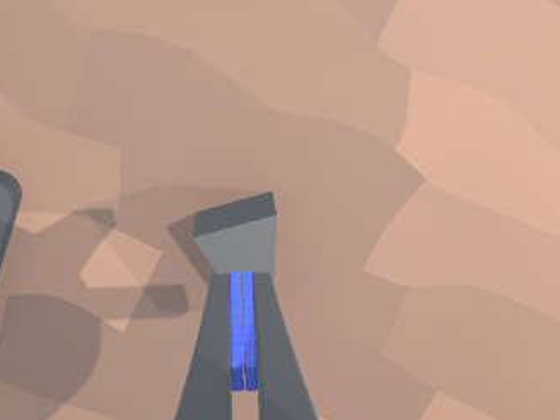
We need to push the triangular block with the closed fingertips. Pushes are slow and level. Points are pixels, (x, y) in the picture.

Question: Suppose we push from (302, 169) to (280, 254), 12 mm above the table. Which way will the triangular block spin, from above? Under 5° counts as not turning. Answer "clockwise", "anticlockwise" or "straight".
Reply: straight
